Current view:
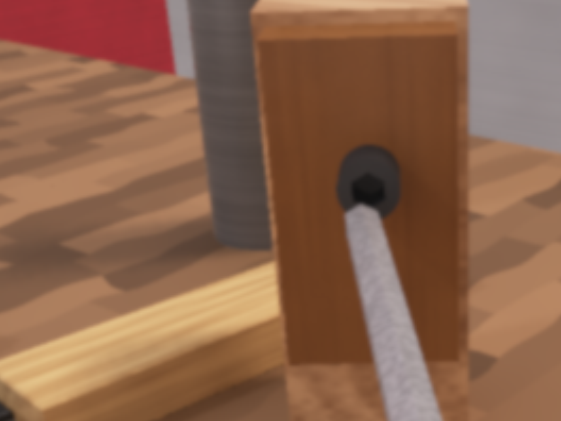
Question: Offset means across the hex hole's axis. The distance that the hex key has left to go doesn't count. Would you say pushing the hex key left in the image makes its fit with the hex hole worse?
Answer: Yes
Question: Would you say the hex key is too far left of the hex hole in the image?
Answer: Yes
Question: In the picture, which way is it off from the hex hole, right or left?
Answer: left
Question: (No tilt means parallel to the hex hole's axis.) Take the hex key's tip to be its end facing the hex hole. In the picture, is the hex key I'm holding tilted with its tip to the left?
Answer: Yes
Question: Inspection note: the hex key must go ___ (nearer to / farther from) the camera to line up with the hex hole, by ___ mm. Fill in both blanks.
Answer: Nearer to, 2.6 mm
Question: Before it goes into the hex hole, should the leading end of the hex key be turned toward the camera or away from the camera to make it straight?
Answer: toward
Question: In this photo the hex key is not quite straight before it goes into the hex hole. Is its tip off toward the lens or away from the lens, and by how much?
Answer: Away from the lens, 2°
